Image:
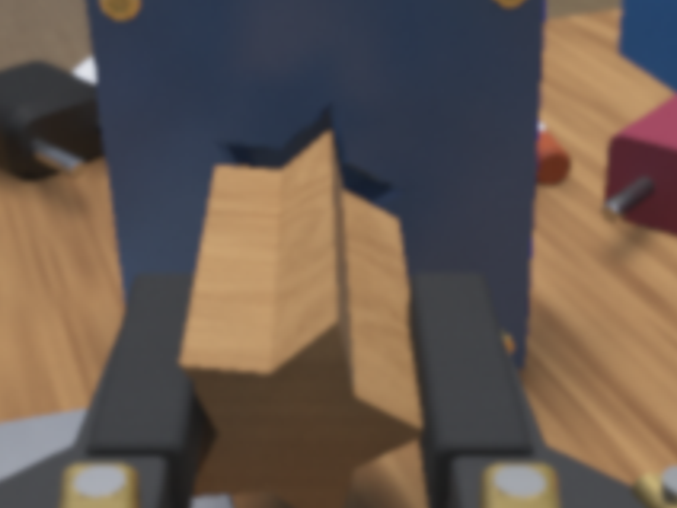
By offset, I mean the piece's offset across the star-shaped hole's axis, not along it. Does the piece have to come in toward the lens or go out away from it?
out
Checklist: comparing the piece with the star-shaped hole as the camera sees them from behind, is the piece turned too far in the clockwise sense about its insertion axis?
Yes
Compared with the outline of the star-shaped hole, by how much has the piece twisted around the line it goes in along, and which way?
Clockwise, 2°.
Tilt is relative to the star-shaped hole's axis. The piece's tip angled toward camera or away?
away
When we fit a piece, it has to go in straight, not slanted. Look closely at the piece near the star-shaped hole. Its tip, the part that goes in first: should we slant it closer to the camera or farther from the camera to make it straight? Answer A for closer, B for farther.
A
